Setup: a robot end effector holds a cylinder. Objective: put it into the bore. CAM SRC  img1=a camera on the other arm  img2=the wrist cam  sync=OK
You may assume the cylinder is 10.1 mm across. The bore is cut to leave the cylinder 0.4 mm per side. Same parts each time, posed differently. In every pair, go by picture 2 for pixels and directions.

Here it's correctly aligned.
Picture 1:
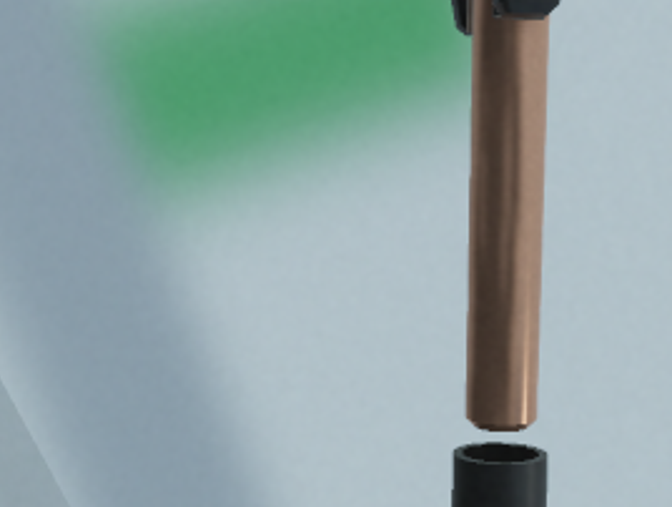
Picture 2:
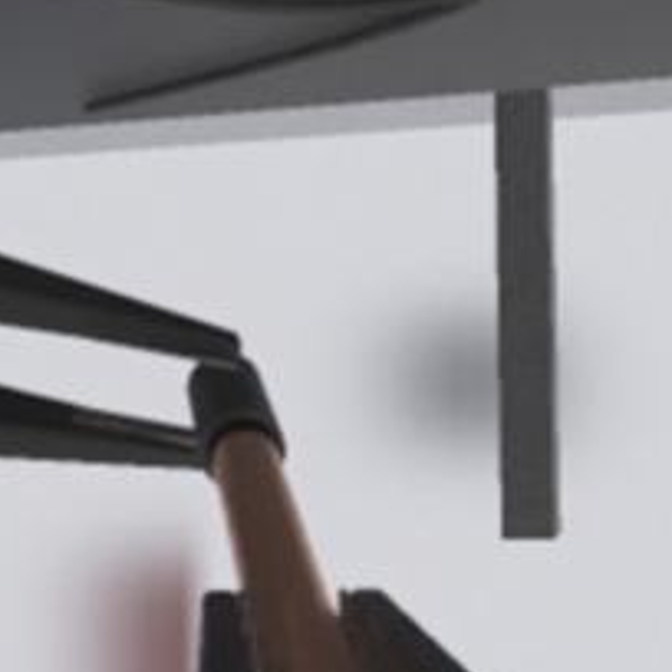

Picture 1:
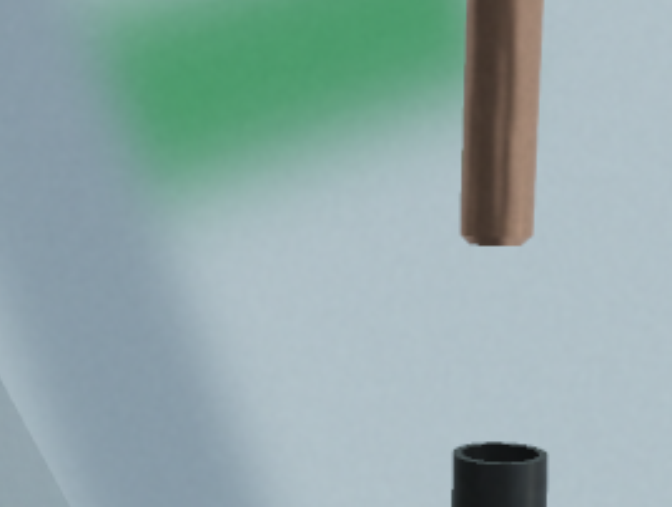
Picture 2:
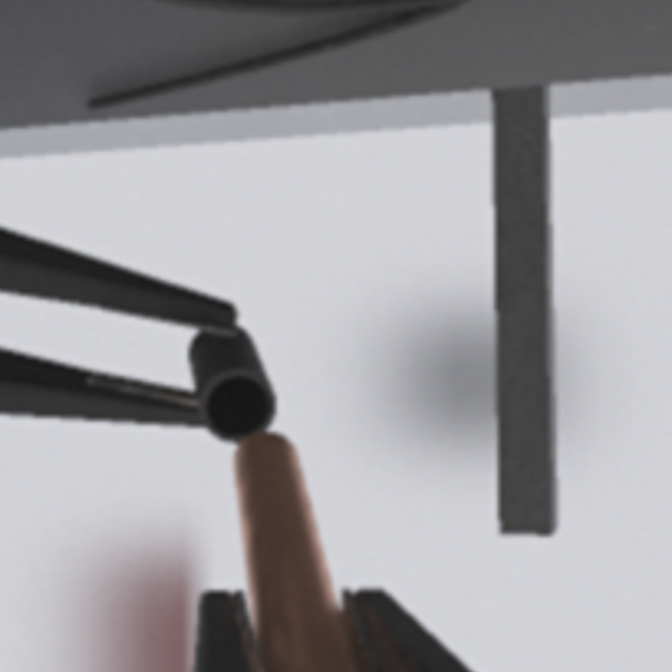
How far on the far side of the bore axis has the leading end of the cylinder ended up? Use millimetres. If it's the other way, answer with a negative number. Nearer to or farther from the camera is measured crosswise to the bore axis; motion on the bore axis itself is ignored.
-0.4

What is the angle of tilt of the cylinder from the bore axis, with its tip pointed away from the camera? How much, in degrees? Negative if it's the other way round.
0.8

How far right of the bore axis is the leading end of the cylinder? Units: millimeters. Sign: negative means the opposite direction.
1.6

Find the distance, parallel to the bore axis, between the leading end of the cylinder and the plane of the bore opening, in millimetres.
29.1 mm

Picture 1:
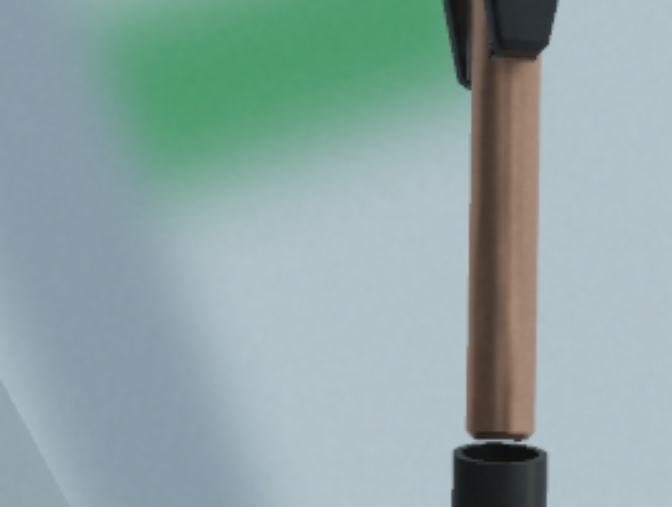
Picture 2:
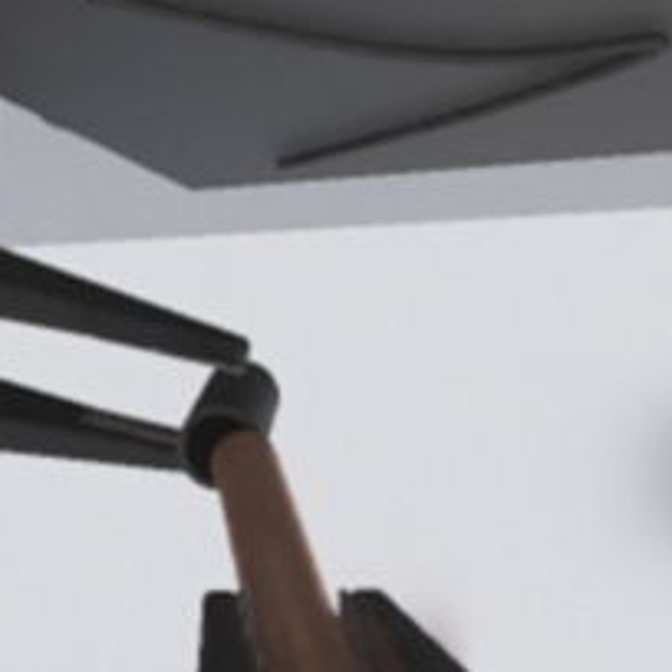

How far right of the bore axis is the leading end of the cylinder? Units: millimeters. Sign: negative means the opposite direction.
4.1

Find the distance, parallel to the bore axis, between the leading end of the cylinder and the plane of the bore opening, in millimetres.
0.9 mm

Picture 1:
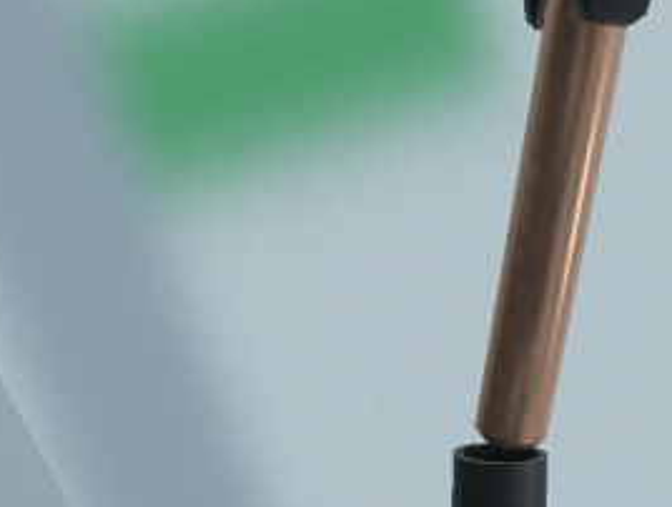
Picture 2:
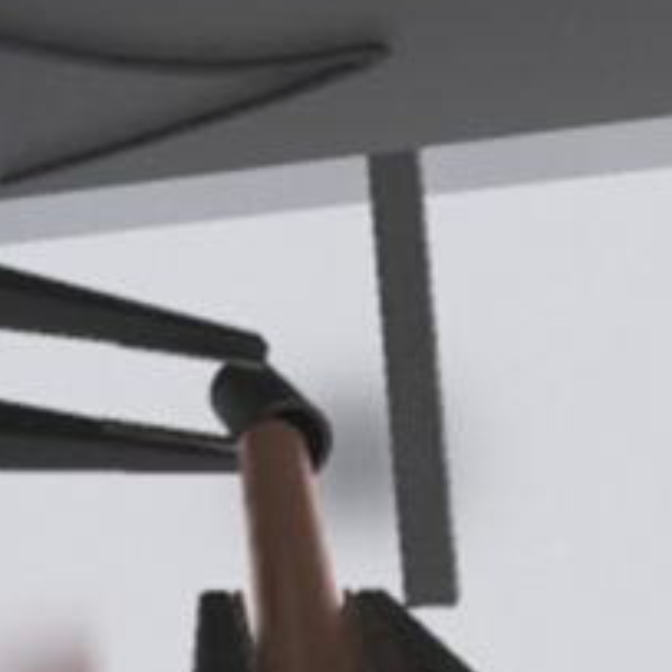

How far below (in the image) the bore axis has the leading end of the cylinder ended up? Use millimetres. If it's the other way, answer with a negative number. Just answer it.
0.2

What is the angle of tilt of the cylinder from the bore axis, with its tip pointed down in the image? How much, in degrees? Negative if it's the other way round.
-6.0

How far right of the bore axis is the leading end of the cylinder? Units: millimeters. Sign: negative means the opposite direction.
-3.4

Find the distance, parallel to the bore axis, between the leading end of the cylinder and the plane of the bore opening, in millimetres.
2.8 mm

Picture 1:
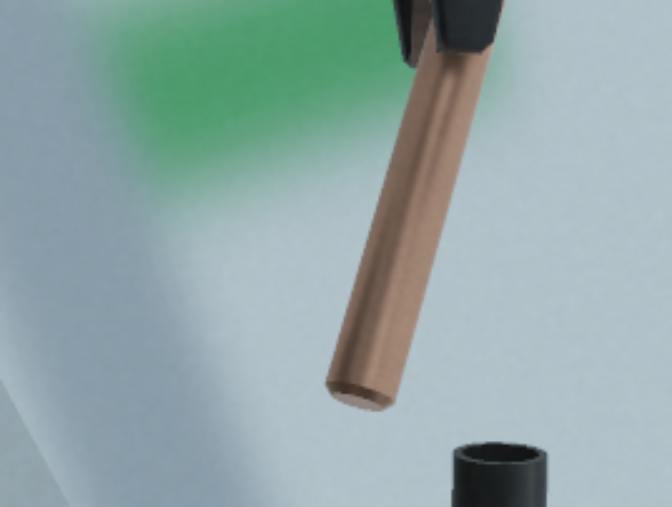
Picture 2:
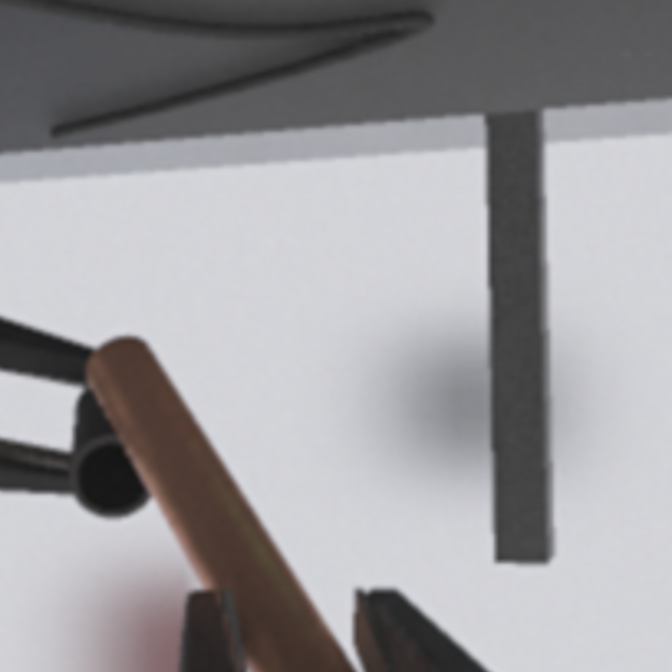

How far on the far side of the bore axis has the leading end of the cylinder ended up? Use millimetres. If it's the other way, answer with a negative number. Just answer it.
-20.3

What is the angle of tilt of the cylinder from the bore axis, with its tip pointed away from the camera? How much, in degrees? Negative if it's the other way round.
-20.8

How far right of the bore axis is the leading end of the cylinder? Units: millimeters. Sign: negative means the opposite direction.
0.8

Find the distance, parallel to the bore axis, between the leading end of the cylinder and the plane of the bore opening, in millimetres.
7.9 mm

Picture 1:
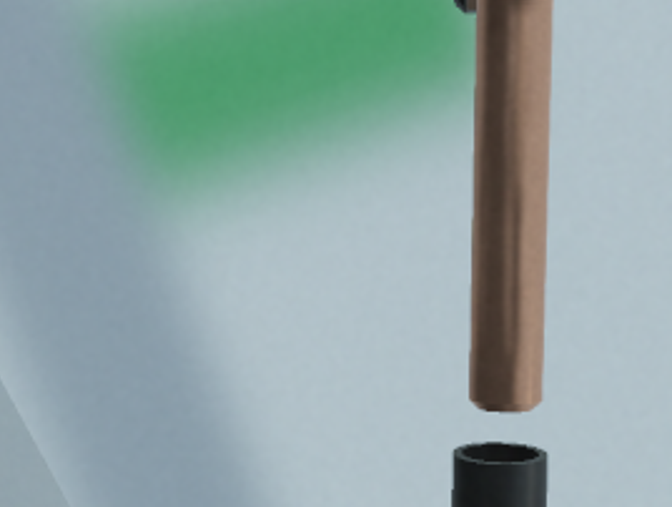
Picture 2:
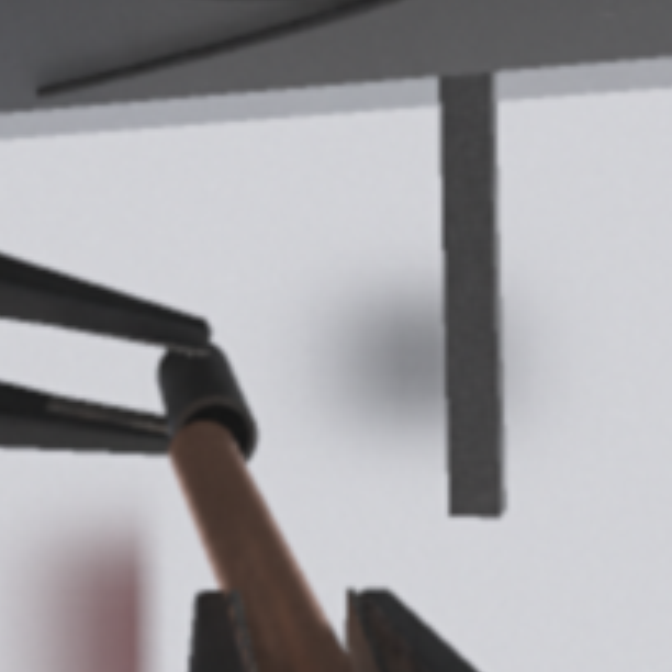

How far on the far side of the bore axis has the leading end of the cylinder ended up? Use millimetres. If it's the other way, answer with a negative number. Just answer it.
-1.3

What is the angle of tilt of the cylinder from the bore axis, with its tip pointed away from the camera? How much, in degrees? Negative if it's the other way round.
-2.1

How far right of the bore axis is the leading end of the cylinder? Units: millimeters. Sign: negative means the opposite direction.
-2.7

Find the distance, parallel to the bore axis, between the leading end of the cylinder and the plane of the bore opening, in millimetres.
6.9 mm
